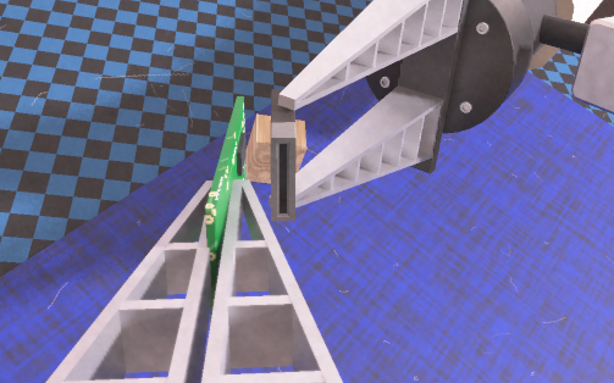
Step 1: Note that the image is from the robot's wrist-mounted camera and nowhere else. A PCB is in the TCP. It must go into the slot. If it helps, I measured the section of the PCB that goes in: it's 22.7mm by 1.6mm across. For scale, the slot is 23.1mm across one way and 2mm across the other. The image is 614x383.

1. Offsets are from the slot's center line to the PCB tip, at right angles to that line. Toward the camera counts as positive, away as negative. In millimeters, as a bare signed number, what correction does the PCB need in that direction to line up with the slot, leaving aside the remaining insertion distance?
-16

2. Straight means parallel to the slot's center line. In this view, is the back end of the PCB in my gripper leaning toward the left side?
Yes

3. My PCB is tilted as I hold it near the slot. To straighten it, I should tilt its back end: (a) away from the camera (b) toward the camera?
a

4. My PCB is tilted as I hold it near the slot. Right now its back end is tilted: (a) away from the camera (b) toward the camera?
b

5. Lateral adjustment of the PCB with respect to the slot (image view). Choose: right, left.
Right
